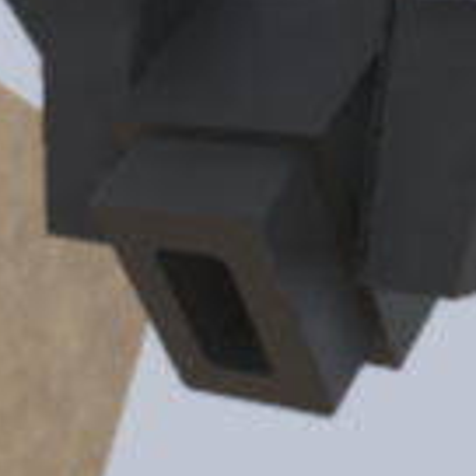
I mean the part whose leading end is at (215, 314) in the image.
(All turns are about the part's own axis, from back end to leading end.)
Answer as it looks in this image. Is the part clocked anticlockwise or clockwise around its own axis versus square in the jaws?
anticlockwise
